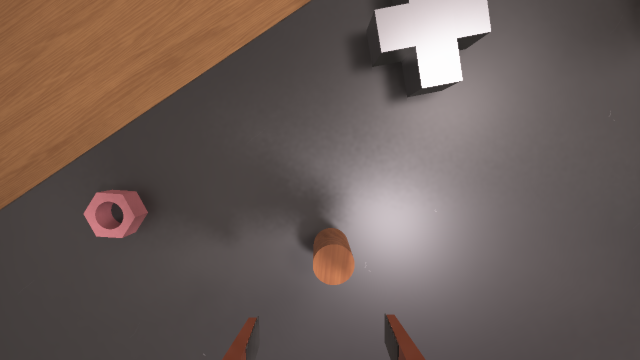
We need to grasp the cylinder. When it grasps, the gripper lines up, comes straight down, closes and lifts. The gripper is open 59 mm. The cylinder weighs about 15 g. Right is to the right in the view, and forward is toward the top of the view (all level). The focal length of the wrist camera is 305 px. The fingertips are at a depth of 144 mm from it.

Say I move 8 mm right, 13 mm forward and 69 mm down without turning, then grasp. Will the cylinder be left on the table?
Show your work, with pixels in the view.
Open fingertips: (290, 254) and (374, 253)
Their height above the table: 27 mm
Way in: clear.
The fingers overlap it by 15 mm from their tips.
Width at the pads: 26 mm
Once gripped, the pads press on it head-on.
Weight: about 15 g
Center of mass: (332, 253), 2 mm horizontally from the middle of where it's gripped
The pads can hold that.
Answer: No.
